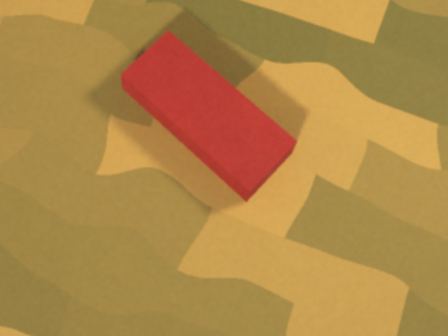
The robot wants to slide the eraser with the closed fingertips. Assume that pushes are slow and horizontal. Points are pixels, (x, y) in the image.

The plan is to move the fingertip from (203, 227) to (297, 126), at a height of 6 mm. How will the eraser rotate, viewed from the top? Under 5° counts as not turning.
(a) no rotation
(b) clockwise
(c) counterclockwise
c
